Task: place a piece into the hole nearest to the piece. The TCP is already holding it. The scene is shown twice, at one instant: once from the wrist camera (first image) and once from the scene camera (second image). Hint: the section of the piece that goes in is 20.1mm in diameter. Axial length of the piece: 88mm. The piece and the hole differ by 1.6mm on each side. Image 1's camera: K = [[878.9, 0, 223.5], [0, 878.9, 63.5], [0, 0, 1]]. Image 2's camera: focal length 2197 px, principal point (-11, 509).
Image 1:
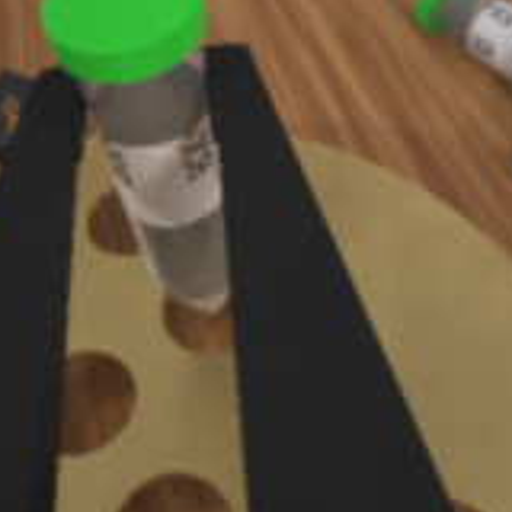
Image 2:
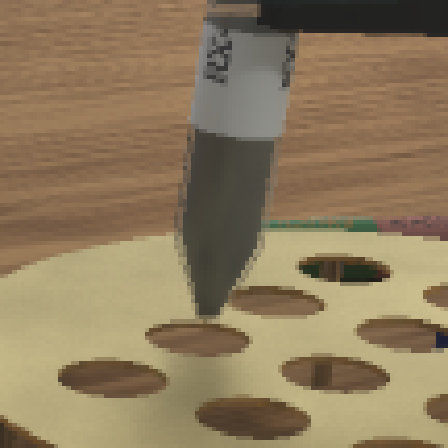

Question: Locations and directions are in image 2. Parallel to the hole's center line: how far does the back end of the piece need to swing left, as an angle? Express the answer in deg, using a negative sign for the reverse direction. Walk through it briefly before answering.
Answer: Tip at (206, 318)
50 mm back along its center line: (240, 95)
If it were straight, that would be at (224, 94)
The difference has a component of 16.9 px right
At about 4.74 px/mm, that's 16.9 / 4.74 = 3.6 mm
Its back end leans asin(3.6 / 50) = 4° that way, so its tip points left
Final answer: 4
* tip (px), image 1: (211, 302)
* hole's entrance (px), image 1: (212, 306)
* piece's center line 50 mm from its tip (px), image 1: (168, 158)
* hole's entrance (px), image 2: (198, 338)
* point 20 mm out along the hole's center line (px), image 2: (204, 251)
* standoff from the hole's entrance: 4.4 mm
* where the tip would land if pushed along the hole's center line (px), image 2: (205, 337)
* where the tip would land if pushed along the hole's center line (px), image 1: (213, 314)
